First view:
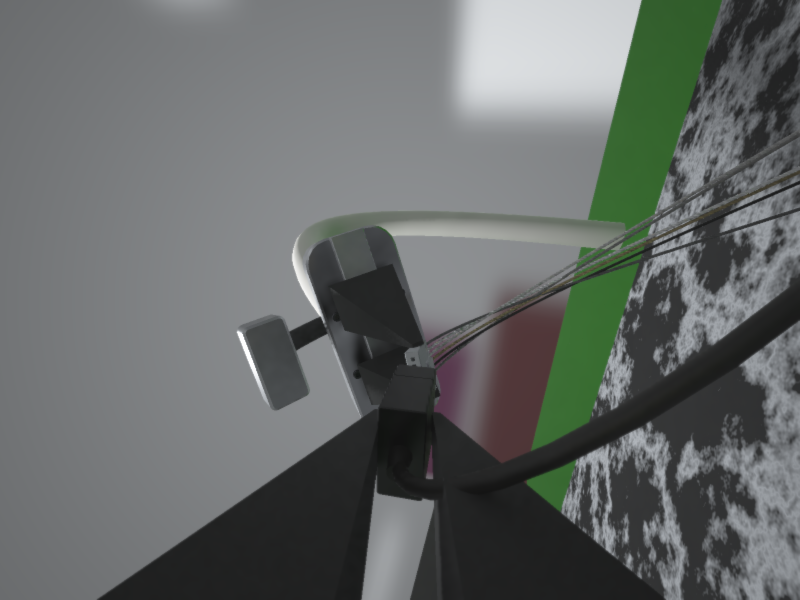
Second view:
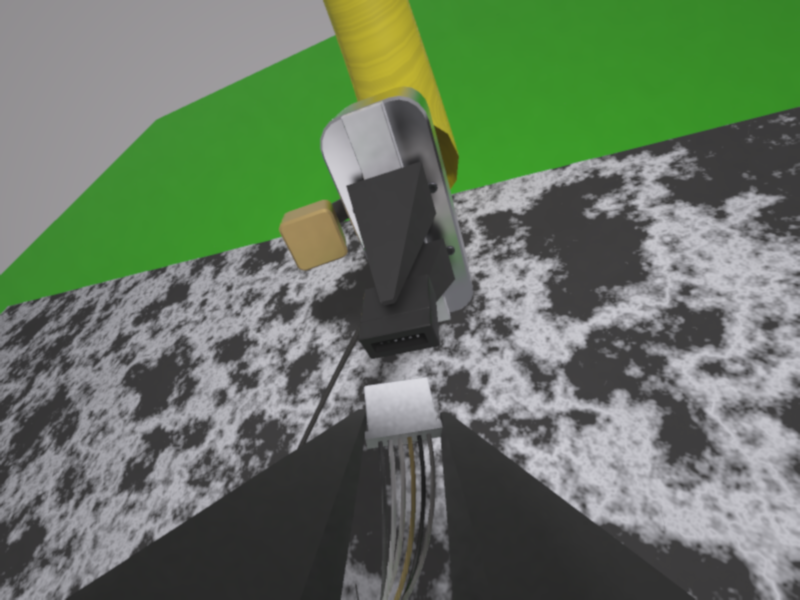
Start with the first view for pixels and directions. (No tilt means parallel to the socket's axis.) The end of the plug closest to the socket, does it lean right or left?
It leans left.

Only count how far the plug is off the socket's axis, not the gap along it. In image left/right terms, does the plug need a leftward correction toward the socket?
No

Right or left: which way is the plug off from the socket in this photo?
It's off to the left.

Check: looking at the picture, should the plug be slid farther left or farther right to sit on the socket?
Farther right

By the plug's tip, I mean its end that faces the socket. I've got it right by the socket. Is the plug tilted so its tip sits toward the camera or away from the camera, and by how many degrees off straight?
Tip toward the camera, 8°
